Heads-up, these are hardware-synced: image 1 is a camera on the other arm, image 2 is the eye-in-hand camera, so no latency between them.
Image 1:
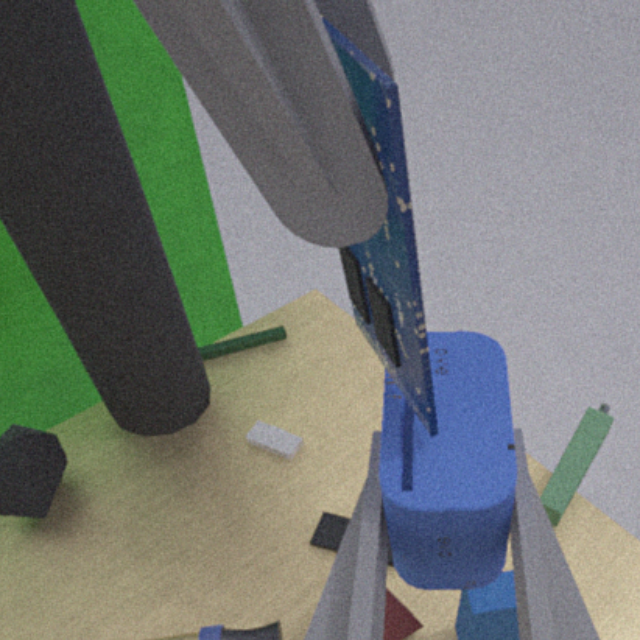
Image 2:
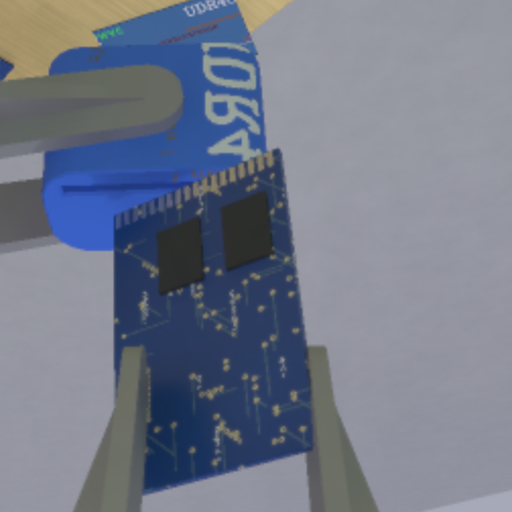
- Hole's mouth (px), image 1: x=408, y=411
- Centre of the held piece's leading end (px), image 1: x=394, y=376
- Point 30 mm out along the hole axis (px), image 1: x=397, y=293
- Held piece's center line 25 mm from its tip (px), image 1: x=376, y=275
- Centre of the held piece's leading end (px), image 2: x=194, y=184
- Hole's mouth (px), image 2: x=155, y=188
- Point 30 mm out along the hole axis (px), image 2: x=156, y=315
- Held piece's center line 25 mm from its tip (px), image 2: x=201, y=287
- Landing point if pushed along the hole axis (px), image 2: x=194, y=177
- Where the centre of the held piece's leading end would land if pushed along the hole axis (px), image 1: x=395, y=382
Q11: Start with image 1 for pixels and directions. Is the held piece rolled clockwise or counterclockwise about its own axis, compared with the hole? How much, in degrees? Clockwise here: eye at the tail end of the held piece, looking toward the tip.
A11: 26.5° counterclockwise
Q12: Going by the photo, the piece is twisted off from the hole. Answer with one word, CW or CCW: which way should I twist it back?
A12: CW
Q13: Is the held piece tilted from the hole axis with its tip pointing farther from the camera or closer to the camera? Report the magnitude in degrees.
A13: 1.5° closer
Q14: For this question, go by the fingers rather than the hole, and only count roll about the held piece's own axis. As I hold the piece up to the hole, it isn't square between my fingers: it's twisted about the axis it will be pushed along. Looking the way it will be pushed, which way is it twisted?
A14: Counterclockwise
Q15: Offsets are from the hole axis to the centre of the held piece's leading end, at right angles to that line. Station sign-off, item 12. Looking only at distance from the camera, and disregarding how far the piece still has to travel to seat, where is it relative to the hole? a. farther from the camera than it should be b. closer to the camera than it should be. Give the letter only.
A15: a
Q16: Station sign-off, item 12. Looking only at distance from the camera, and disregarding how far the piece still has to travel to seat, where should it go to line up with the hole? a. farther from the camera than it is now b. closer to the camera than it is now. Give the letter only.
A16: b
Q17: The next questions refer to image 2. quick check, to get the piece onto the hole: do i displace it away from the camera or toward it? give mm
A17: away from the camera, 3 mm
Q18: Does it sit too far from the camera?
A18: No.
